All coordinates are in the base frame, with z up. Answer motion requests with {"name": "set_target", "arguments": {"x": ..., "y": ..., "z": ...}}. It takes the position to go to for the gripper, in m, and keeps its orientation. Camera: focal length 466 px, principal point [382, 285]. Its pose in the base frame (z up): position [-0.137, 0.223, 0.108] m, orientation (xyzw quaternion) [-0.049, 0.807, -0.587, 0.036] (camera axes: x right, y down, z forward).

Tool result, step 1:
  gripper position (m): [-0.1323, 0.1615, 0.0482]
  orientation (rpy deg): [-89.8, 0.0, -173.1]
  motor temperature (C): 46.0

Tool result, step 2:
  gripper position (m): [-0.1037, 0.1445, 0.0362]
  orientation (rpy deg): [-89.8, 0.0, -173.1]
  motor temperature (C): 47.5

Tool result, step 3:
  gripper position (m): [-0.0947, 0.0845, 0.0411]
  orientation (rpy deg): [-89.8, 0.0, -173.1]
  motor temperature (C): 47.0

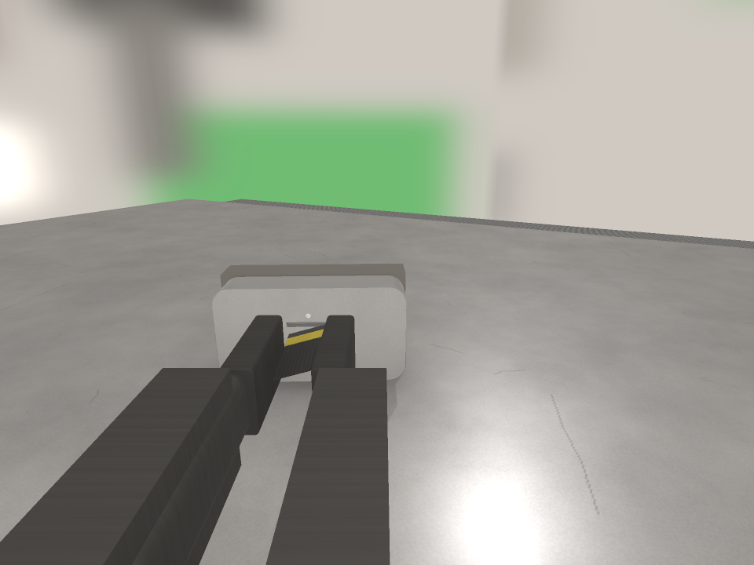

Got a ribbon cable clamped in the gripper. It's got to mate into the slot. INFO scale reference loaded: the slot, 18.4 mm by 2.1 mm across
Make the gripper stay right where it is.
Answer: {"name": "set_target", "arguments": {"x": -0.0947, "y": 0.0845, "z": 0.0411}}

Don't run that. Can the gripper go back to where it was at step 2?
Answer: {"name": "set_target", "arguments": {"x": -0.1037, "y": 0.1445, "z": 0.0362}}
